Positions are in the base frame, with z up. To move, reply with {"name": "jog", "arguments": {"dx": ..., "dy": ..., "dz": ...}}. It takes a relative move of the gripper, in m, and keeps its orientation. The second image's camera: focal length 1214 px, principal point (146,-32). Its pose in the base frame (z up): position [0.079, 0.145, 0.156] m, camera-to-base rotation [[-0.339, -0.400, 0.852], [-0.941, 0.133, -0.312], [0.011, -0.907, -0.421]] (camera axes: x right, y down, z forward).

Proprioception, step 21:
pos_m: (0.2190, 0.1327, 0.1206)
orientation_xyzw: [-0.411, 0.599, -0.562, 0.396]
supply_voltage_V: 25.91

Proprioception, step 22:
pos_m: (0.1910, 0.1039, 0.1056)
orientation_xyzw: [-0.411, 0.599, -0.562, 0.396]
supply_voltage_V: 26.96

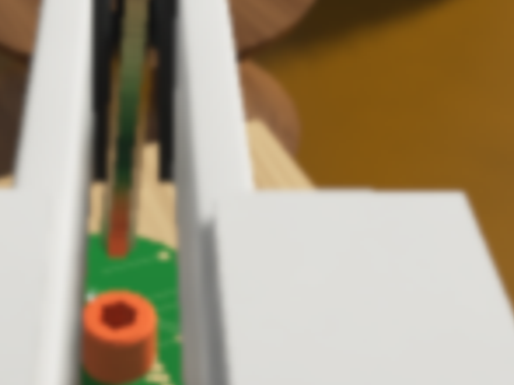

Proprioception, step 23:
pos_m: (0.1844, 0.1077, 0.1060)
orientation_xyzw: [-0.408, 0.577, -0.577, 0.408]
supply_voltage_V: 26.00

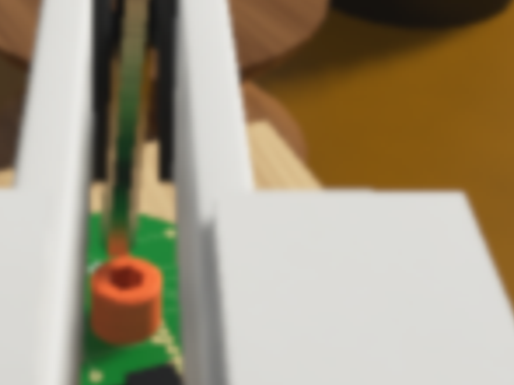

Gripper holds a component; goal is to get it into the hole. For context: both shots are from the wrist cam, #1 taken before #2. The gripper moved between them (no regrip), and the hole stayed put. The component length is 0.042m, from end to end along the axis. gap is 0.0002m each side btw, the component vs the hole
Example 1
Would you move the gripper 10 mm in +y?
{"name": "jog", "arguments": {"dx": 0.0000, "dy": 0.0100, "dz": 0.0000}}
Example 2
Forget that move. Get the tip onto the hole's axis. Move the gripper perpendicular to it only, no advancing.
{"name": "jog", "arguments": {"dx": -0.0031, "dy": 0.0001, "dz": 0.0000}}
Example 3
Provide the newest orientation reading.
[-0.408, 0.577, -0.577, 0.408]
